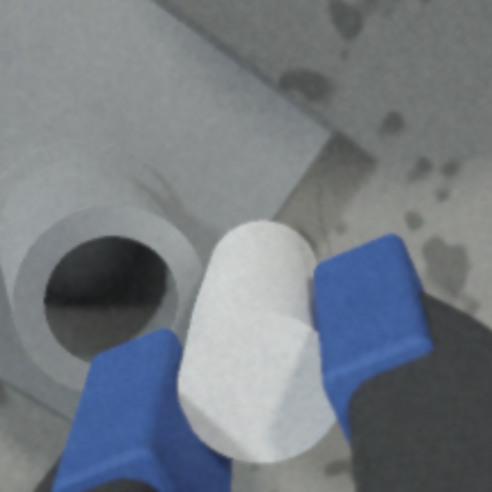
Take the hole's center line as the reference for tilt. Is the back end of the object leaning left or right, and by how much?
Left, 14°
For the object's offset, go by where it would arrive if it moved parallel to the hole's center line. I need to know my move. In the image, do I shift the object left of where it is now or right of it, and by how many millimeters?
Left of it, 14 mm
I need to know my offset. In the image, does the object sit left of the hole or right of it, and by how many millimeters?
Right of it, 14 mm
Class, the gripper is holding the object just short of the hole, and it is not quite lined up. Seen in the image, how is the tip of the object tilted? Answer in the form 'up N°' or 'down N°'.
up 6°
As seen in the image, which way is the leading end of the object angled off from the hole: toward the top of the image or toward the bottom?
top
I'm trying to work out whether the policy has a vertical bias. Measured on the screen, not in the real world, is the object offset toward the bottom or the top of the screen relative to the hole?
Top
